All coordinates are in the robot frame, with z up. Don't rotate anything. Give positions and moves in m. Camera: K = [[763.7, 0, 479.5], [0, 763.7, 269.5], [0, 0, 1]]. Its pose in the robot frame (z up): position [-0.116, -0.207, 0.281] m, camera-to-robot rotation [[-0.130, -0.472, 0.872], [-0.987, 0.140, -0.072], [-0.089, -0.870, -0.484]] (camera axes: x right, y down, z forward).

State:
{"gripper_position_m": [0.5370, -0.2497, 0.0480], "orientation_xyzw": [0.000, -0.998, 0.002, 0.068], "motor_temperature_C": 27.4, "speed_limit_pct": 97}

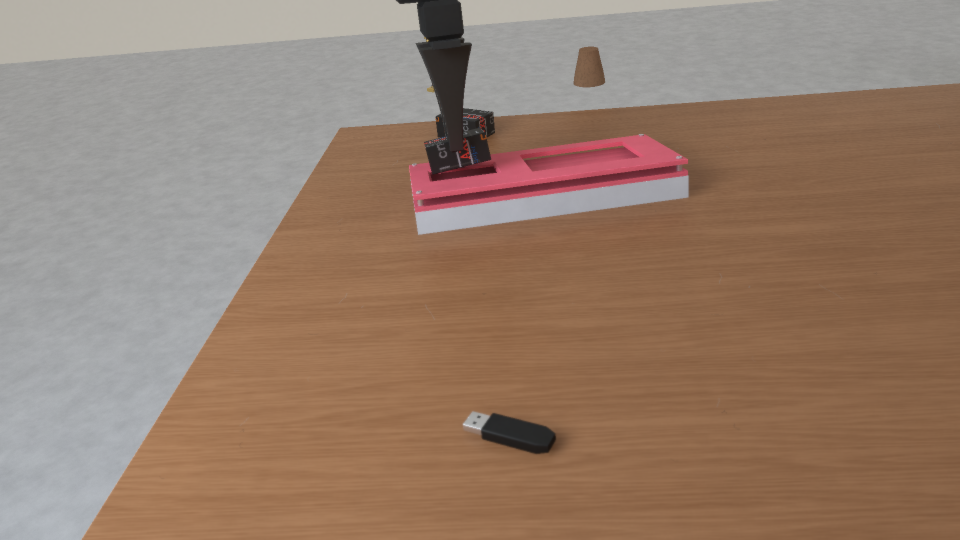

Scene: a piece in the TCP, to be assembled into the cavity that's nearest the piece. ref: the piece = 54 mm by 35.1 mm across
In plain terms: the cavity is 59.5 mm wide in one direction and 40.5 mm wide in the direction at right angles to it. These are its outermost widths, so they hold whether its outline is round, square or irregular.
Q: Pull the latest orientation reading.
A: [0.000, -0.998, 0.002, 0.068]
